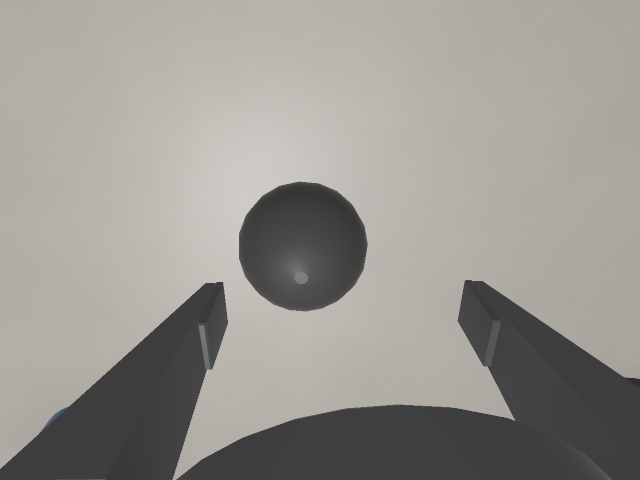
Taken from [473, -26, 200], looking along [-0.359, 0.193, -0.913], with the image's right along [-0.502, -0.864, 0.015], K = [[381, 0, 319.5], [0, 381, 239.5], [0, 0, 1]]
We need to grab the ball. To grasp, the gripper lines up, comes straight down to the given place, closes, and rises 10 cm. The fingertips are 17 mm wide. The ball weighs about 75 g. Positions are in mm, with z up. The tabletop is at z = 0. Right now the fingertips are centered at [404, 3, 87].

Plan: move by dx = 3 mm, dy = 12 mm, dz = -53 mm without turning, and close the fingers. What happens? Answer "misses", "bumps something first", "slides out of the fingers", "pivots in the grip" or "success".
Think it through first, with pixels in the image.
Open fingertips: [225, 246] and [395, 245]
Their height above the table: 34 mm
Way in: clear.
The fingers overlap it by 28 mm from their tips.
Width at the pads: 61 mm
Once gripped, the pads press on it about 10° from head-on.
Weight: about 75 g
Center of mass: [303, 246], 2 mm horizontally from the middle of where it's gripped
The pads can hold that.
Answer: success
